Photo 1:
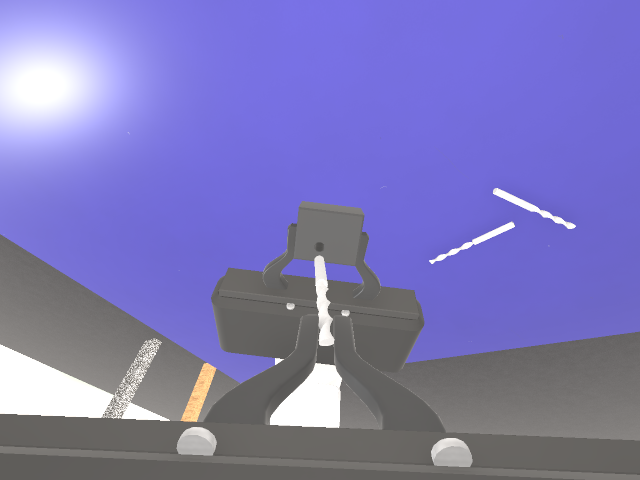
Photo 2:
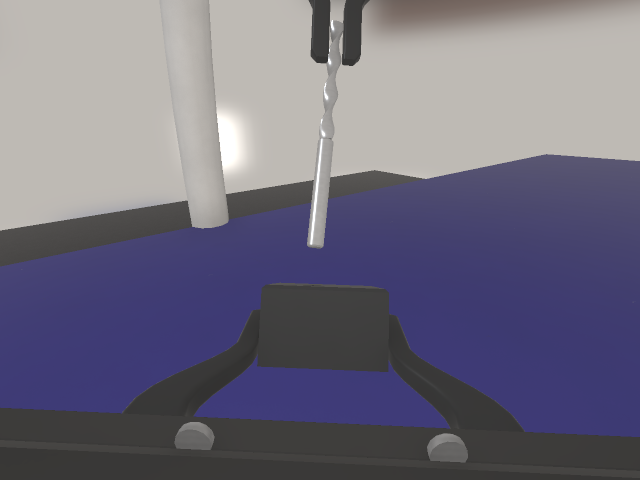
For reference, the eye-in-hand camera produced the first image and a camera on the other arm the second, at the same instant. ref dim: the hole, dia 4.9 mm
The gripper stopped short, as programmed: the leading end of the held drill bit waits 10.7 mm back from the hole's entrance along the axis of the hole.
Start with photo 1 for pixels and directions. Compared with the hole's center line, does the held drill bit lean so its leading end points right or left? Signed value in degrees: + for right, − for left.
-4
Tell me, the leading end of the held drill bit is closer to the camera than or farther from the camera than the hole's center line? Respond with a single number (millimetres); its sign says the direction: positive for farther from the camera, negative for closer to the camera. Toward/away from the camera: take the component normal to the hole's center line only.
3.2
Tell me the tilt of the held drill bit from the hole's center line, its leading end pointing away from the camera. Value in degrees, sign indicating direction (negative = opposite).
2
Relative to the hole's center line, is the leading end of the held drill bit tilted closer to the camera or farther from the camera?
Farther
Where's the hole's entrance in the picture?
(319, 247)
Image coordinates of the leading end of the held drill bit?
(319, 259)
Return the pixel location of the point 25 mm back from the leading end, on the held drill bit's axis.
(321, 278)
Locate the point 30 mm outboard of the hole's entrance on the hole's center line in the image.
(317, 267)
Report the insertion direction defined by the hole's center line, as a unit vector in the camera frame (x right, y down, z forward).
[0.03, -0.27, 0.96]
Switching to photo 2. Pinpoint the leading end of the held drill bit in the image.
(315, 247)
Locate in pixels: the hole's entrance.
(312, 285)
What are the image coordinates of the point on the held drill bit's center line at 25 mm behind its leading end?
(323, 162)
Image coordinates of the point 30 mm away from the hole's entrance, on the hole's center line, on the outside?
(315, 183)
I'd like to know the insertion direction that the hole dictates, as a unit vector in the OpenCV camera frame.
[-0.04, 0.99, -0.11]
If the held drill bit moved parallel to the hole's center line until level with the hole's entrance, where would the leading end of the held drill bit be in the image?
(313, 285)
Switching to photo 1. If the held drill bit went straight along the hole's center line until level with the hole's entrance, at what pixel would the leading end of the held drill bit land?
(319, 253)
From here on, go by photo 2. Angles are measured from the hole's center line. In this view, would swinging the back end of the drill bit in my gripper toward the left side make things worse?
No
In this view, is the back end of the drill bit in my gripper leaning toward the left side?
No
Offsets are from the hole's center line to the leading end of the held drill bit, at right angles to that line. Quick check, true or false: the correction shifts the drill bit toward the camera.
False
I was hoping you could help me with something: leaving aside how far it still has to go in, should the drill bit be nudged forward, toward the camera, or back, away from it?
back
